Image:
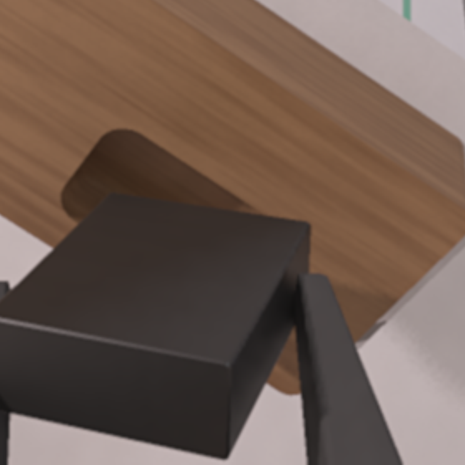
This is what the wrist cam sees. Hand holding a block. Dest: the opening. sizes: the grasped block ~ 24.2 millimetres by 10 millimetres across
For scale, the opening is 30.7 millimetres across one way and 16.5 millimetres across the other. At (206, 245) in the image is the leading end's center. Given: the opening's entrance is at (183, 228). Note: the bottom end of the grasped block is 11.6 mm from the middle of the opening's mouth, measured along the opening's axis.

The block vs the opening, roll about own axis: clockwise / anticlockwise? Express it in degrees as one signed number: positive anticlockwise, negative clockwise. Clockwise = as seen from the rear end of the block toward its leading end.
35
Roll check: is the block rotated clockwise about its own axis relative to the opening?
No
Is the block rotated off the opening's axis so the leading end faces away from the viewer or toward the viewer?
Away
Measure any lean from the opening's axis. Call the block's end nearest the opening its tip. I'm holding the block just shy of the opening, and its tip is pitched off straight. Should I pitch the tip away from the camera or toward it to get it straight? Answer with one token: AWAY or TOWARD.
TOWARD
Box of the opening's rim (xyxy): [49, 117, 321, 330]
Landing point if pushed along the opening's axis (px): (219, 190)
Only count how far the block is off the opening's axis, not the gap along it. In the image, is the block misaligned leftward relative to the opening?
No
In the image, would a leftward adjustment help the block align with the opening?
Yes
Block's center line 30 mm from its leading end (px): (106, 381)
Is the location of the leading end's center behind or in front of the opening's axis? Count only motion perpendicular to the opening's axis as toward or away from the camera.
In front
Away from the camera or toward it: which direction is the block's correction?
Away from the camera.
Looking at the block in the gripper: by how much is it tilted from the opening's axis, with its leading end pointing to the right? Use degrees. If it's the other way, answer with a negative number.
12
